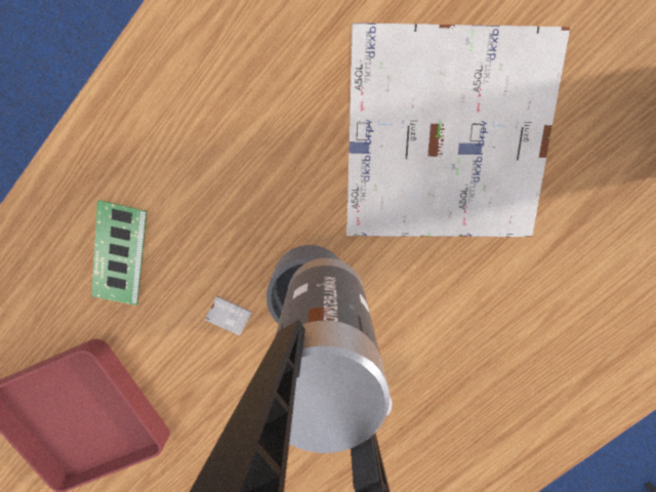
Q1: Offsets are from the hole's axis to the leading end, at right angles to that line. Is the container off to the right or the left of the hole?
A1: It's off to the right.

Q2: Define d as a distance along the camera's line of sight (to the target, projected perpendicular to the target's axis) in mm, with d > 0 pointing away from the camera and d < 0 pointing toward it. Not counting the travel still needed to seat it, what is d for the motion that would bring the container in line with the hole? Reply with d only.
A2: 10.5

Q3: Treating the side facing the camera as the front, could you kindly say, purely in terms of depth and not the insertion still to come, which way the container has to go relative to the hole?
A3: Toward the back

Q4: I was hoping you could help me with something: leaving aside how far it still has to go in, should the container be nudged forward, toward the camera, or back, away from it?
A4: back
